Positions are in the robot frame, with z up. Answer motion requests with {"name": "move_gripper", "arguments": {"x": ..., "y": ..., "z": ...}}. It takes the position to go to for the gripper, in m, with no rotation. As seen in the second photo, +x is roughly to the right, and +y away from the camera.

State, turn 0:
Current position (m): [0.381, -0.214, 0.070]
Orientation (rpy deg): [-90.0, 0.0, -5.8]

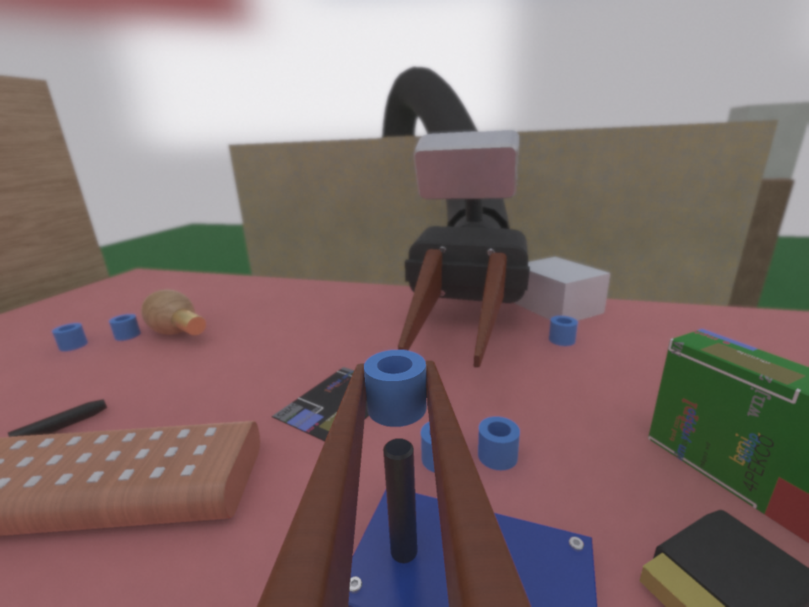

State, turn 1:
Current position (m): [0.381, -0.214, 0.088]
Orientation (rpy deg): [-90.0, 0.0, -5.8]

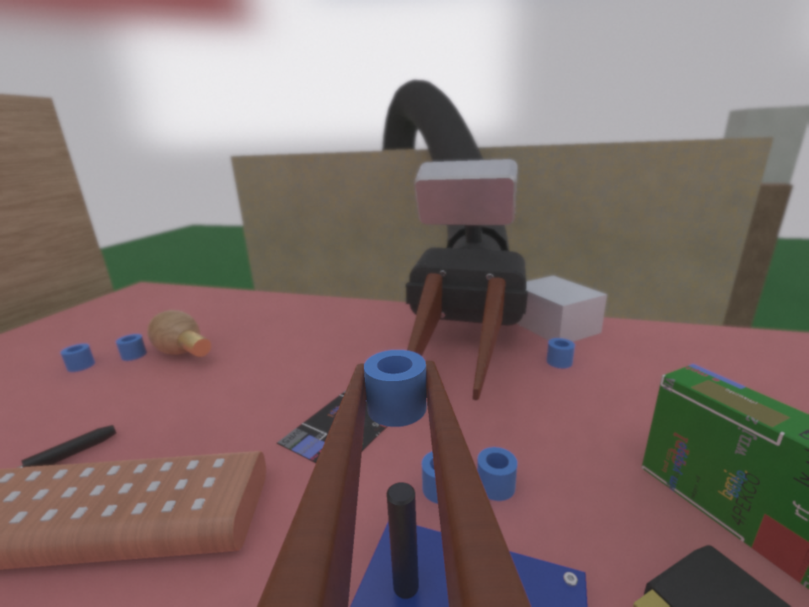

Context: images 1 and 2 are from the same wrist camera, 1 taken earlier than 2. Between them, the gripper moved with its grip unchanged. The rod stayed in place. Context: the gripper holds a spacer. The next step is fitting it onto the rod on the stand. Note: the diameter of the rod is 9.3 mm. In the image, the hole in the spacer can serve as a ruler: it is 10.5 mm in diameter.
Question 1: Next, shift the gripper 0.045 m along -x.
{"name": "move_gripper", "arguments": {"x": 0.336, "y": -0.214, "z": 0.088}}
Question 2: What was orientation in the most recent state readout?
[-90.0, 0.0, -5.8]
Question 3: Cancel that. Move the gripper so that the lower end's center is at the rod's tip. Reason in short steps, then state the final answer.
Now at [0.381, -0.214, 0.088]
Move by [-0.001, -0.005, -0.028]
x: 0.381 - 0.001 = 0.380
y: -0.214 - 0.005 = -0.219
z: 0.088 - 0.028 = 0.060
Answer: {"name": "move_gripper", "arguments": {"x": 0.380, "y": -0.219, "z": 0.060}}
